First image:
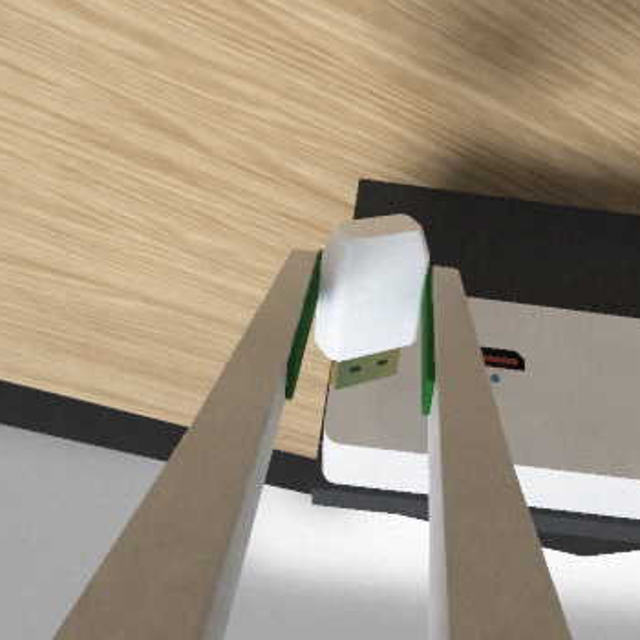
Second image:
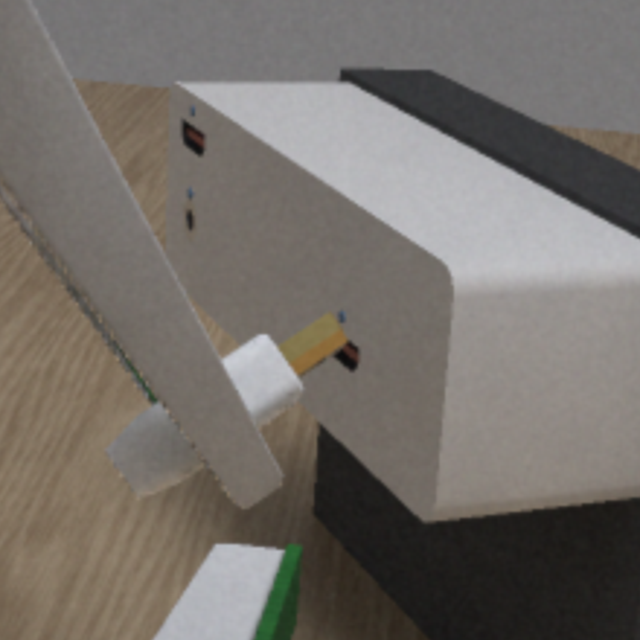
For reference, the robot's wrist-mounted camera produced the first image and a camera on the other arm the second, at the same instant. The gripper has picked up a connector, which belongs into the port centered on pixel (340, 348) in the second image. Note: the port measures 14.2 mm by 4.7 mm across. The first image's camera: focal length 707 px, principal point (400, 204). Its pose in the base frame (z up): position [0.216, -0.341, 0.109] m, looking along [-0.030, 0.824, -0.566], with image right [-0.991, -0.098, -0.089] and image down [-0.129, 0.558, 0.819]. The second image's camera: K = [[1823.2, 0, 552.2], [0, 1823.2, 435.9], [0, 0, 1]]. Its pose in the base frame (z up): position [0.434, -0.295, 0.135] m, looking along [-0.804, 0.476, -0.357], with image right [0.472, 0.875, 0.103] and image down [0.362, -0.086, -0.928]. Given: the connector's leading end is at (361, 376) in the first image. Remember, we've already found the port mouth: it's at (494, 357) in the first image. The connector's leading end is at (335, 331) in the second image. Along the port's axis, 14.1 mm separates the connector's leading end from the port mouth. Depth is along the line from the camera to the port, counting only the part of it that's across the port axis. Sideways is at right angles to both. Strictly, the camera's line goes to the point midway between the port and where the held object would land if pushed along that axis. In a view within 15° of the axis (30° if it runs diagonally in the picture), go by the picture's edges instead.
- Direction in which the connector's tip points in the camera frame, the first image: [-0.12, 0.91, 0.40]
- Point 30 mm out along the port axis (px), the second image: (152, 361)
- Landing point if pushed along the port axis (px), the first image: (358, 399)
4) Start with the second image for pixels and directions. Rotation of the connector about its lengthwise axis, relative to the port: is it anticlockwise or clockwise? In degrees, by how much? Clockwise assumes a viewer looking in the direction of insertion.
31° anticlockwise
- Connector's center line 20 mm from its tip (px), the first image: (372, 292)
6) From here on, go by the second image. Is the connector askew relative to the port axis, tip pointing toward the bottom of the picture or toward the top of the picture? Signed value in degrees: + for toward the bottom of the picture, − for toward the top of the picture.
-30
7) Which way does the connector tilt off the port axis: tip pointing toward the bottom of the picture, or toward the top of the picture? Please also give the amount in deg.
30° up
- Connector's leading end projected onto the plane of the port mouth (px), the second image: (429, 325)
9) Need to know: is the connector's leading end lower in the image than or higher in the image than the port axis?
Higher
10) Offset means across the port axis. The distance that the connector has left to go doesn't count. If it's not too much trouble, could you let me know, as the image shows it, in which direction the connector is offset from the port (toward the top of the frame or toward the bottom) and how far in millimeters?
Toward the top of the frame, 2 mm
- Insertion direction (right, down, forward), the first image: [-0.10, 0.56, 0.82]
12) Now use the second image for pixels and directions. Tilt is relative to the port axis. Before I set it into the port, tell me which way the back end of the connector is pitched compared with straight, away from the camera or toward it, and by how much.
Away from the camera by 12°
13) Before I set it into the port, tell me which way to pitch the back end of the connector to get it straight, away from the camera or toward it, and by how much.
Toward the camera by 12°
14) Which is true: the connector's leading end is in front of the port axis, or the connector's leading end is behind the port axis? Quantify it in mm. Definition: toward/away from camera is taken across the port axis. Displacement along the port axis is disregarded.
33 mm in front
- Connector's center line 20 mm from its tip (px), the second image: (212, 414)
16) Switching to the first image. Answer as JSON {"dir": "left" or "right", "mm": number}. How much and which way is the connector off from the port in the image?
{"dir": "left", "mm": 26}
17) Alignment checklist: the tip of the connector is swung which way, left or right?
right
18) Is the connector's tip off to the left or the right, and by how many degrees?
The right, 8°
